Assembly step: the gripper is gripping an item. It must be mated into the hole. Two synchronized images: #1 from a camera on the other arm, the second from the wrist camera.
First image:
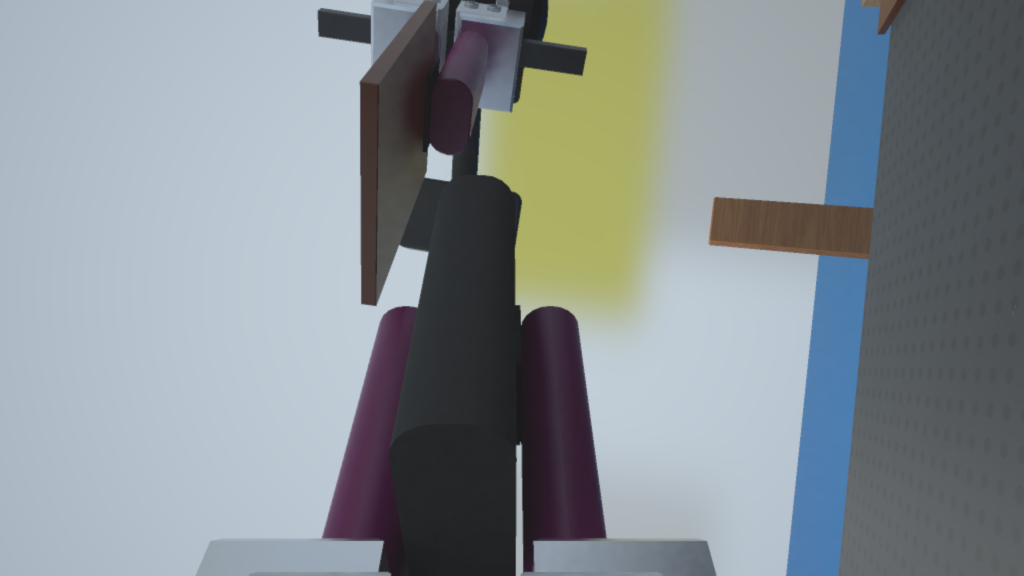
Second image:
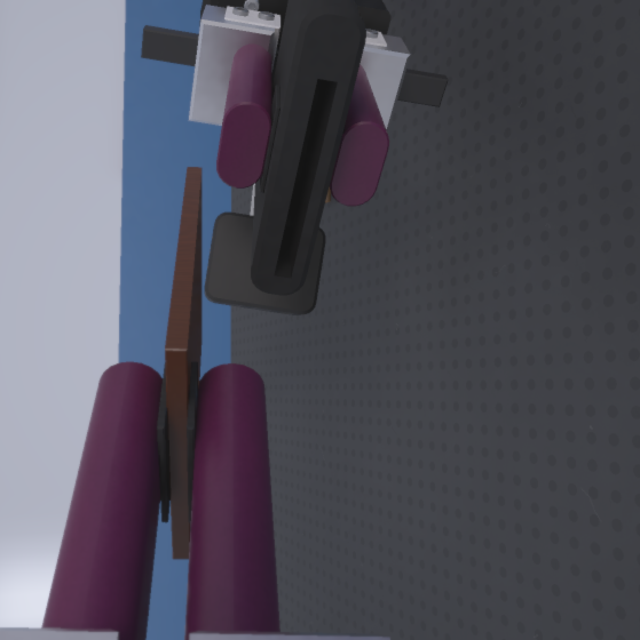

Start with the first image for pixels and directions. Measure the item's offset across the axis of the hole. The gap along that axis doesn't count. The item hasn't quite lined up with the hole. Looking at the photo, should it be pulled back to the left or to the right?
It should be pulled back to the right.

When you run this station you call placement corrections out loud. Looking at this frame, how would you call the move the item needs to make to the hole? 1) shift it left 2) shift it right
2

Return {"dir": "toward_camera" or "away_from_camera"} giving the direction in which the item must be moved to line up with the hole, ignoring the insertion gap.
{"dir": "away_from_camera"}

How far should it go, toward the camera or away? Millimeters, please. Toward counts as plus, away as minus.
-17.1 mm

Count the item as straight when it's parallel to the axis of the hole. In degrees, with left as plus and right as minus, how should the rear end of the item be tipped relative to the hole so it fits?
+3°

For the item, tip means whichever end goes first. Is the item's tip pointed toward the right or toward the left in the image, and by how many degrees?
Toward the left, 3°

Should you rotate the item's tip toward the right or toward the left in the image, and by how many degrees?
Toward the right, 3°
